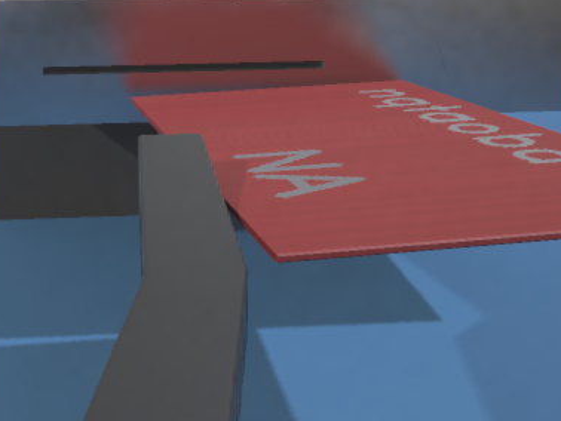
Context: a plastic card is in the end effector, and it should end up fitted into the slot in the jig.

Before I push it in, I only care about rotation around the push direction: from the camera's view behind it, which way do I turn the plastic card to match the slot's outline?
Clockwise
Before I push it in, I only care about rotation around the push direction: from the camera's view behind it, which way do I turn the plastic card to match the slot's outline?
Clockwise
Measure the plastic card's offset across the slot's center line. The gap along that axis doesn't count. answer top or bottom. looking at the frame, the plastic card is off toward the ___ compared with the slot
bottom
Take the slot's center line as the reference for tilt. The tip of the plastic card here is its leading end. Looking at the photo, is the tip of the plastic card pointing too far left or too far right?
It's pointing too far left.
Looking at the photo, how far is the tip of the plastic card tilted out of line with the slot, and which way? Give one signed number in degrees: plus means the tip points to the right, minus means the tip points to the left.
-2°
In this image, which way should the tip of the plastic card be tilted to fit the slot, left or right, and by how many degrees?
Right, 2 degrees
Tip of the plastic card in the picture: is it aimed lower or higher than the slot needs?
lower
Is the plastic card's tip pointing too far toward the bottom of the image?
Yes
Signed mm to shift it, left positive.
16 mm
